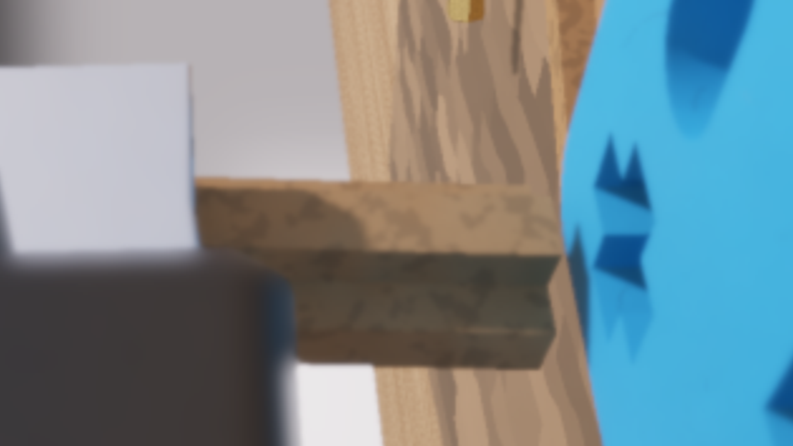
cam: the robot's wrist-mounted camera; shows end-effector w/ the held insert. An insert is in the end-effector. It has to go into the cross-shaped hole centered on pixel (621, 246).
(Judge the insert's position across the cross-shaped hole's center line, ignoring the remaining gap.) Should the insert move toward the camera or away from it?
toward
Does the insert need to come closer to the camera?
Yes.
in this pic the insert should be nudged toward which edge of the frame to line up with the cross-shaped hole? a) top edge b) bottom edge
a
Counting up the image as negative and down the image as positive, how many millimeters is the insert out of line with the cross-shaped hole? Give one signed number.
+2.3 mm
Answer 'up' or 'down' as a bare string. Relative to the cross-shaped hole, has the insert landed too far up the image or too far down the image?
down
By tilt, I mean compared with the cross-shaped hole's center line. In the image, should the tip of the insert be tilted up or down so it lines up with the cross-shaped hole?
up
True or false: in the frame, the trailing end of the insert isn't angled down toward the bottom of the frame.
True
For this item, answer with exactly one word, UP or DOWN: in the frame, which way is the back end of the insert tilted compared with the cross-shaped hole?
UP
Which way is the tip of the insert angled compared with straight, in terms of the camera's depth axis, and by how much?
Away from the camera, 4°
